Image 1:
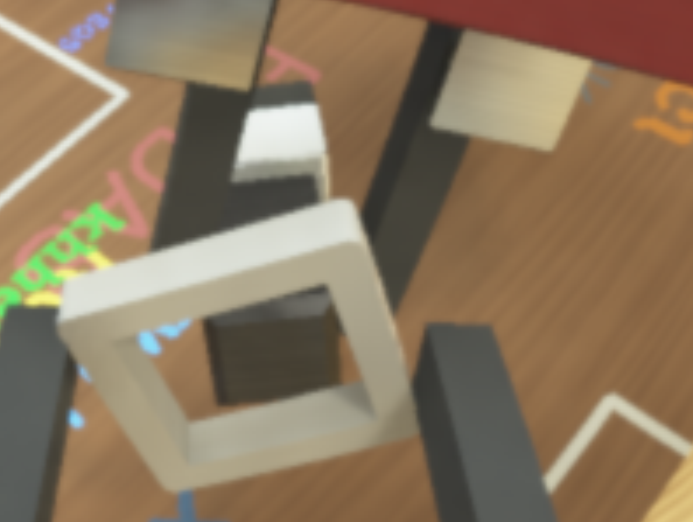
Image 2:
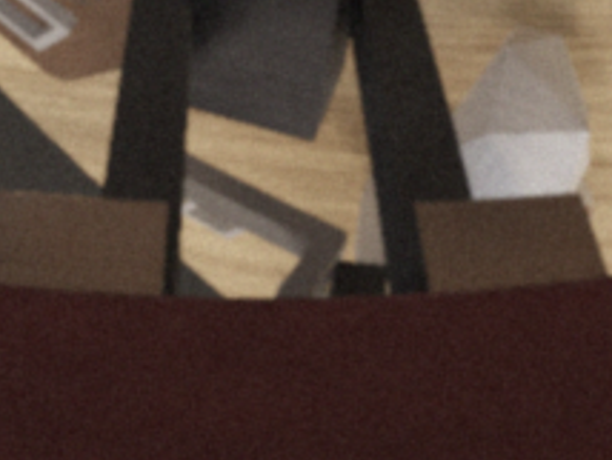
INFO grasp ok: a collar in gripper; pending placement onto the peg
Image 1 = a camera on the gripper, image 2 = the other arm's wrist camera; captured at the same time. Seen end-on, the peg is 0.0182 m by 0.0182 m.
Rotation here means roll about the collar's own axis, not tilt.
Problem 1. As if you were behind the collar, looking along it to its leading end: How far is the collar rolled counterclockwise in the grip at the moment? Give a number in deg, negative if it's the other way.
23.1
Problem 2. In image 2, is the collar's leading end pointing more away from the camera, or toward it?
Toward
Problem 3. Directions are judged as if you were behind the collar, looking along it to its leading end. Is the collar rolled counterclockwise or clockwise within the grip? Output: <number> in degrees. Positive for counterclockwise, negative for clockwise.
23.1
